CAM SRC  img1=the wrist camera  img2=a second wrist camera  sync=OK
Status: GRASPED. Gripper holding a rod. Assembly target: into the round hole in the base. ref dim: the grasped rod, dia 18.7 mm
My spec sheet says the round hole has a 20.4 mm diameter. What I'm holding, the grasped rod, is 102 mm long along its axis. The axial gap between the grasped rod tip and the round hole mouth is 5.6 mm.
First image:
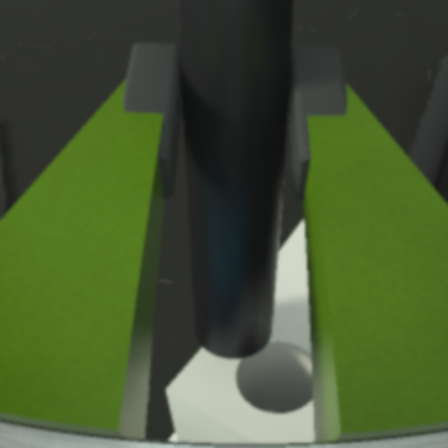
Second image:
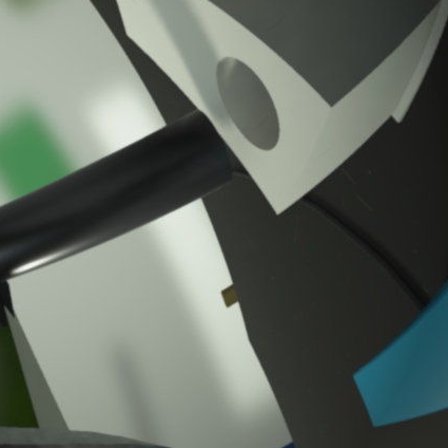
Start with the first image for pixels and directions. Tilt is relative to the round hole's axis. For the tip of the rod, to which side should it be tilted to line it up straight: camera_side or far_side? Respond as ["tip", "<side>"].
["tip", "far_side"]
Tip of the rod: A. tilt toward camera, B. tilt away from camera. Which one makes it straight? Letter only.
B
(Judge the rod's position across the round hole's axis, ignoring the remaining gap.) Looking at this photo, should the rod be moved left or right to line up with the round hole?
It should be moved right.
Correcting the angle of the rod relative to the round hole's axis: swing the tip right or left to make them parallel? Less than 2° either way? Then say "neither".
neither
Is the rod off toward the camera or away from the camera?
away from the camera
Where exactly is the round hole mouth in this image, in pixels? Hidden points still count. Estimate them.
(278, 376)
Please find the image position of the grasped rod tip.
(233, 328)
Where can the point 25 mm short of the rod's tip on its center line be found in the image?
(234, 263)
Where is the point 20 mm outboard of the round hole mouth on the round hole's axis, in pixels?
(284, 340)
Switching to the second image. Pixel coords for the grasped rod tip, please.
(213, 146)
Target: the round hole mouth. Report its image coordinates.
(246, 104)
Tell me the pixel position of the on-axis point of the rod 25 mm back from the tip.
(121, 192)
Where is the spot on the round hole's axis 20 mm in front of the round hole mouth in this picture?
(168, 152)
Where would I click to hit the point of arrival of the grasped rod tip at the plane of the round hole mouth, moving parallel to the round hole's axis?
(230, 134)
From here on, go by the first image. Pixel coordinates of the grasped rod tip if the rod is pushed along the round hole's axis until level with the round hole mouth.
(233, 338)
